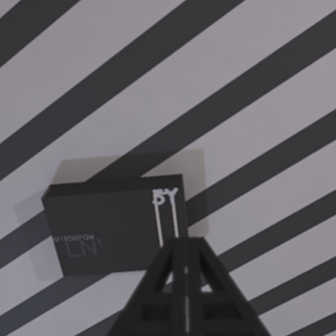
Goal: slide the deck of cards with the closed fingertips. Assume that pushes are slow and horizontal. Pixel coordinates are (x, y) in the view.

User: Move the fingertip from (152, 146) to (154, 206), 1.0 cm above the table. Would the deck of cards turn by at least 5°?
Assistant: Yes.
